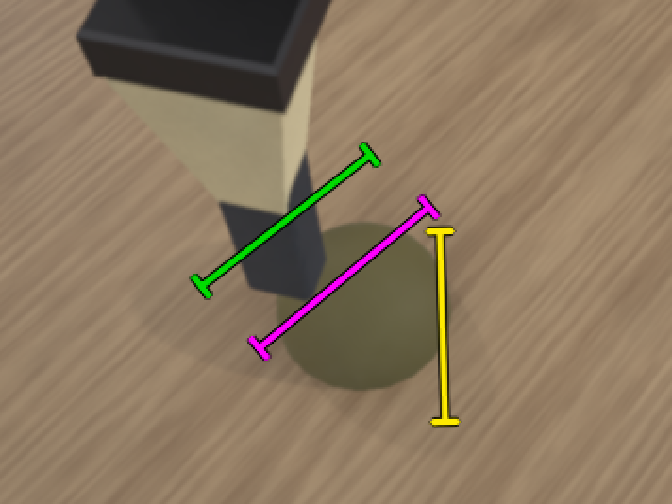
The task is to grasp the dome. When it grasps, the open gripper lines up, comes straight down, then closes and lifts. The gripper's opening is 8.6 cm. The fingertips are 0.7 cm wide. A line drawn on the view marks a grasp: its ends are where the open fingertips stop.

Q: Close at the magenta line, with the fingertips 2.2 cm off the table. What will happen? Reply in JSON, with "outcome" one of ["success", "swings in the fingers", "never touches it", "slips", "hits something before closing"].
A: {"outcome": "slips"}
